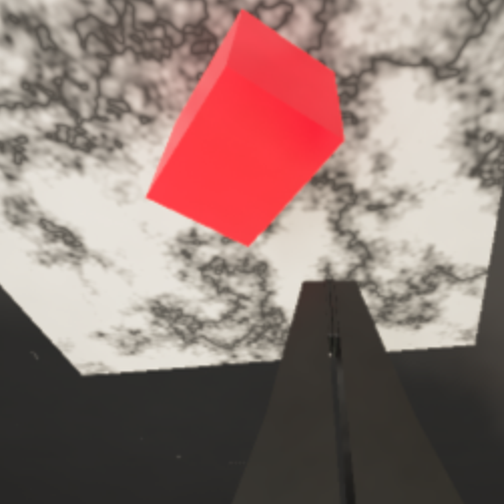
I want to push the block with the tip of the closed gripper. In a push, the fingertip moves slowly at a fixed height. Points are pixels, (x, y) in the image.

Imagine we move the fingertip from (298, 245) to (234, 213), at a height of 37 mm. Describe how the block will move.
It slides, and turns clockwise by about 20° (seen from above).
